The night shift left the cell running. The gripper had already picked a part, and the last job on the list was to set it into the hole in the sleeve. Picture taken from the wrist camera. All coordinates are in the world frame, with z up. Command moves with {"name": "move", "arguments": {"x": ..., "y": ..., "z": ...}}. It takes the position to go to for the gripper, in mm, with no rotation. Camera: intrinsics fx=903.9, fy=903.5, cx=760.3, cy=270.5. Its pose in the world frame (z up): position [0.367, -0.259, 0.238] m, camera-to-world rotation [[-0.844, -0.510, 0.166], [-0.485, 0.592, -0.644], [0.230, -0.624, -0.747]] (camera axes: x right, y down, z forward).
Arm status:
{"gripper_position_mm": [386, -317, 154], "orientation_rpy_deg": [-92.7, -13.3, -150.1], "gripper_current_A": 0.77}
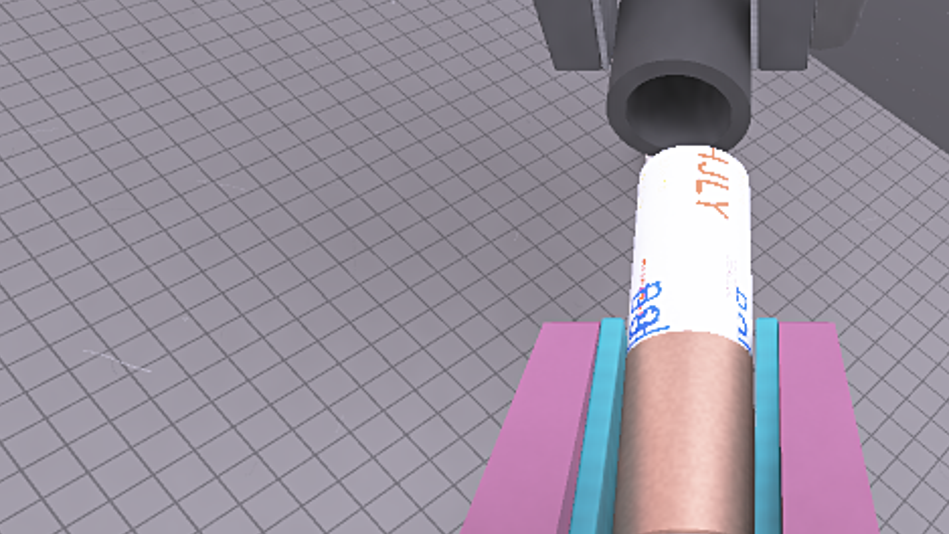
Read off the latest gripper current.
0.77 A
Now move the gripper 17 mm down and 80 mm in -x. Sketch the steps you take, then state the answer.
Now at [386, -317, 154]
Move by [-80, 0, -17]
x: 386 - 80 = 306
y: -317 + 0 = -317
z: 154 - 17 = 137
So: {"name": "move", "arguments": {"x": 306, "y": -317, "z": 137}}
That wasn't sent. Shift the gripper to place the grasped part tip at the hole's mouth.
{"name": "move", "arguments": {"x": 394, "y": -326, "z": 155}}
